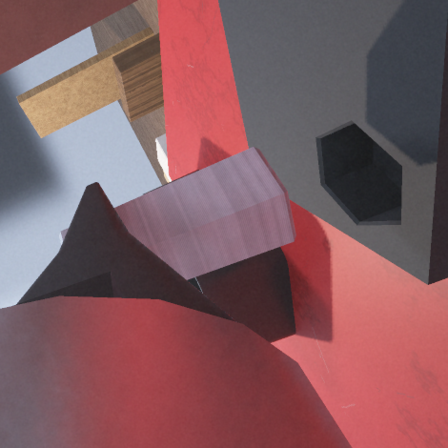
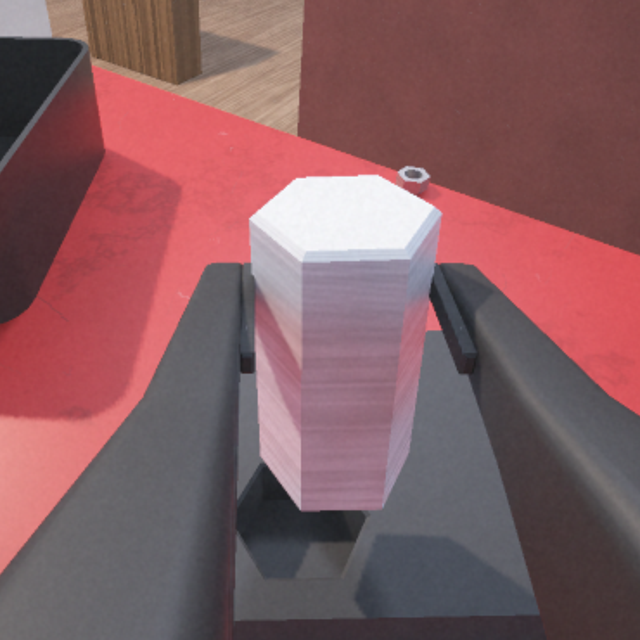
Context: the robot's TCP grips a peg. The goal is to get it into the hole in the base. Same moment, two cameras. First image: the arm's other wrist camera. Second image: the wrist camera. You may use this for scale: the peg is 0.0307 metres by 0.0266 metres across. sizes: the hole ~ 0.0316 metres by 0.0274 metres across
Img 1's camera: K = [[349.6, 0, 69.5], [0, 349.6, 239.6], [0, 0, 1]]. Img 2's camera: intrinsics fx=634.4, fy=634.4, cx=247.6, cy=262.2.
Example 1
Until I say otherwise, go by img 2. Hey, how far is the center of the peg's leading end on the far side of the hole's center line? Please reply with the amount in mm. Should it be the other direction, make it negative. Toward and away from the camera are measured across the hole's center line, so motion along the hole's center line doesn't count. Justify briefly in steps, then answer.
Img 2: leading end at (334, 458), hole at (298, 516)
Img 1: leading end at (269, 193), hole at (354, 177)
Let g be the gap along the axis, d the offset away from img 2's camera, and s the offset to the right in img 2
s ≈ 6.1 mm
In img 2 it looks 12.1 mm out along the axis: 0.5 g + 0.87 d - 0.03 s = 12.1
In img 1 it looks 17.8 mm out along the axis: 0.86 g + 0.34 d - 0.38 s = 17.8
Solving: g = 23.0 mm, d = 0.9 mm
Final answer: +0.9

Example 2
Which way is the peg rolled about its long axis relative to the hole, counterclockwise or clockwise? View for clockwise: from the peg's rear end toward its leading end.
Clockwise

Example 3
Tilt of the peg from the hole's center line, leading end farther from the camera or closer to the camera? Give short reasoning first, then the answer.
Leading end at (334, 458)
50 mm back along its center line: (343, 256)
If it were straight, that would be at (360, 275)
The difference has a component of 18.0 px farther from the camera
At about 3.82 px/mm, that's 18.0 / 3.82 = 4.7 mm
Its rear end leans asin(4.7 / 50) = 5° that way, so its leading end points closer to the camera
Final answer: Closer

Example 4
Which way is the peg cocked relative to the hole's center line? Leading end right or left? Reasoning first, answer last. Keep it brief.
Leading end at (334, 458)
50 mm back along its center line: (343, 256)
If it were straight, that would be at (360, 275)
The difference has a component of 18.8 px left
At about 6.21 px/mm, that's 18.8 / 6.21 = 3.0 mm
Its rear end leans asin(3.0 / 50) = 3° that way, so its leading end points right
Final answer: Right

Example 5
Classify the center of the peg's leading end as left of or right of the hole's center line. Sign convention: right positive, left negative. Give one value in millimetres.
+6.1
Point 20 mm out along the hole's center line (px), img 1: (282, 207)
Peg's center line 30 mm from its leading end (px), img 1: (165, 234)
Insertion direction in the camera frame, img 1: [0.90, -0.40, -0.15]
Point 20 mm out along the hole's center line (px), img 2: (303, 466)
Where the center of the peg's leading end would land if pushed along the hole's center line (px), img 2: (325, 516)
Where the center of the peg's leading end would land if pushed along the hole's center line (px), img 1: (353, 157)

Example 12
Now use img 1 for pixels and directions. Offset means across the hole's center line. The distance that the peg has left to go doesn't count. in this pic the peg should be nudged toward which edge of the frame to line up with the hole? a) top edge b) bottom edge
b

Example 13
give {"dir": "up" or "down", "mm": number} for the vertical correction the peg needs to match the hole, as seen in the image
{"dir": "down", "mm": 5.1}
